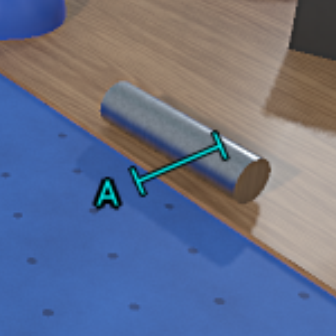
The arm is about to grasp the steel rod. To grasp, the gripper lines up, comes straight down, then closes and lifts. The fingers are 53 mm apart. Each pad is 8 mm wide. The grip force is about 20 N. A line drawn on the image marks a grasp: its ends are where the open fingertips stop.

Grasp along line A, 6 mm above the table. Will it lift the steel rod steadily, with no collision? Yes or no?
Yes
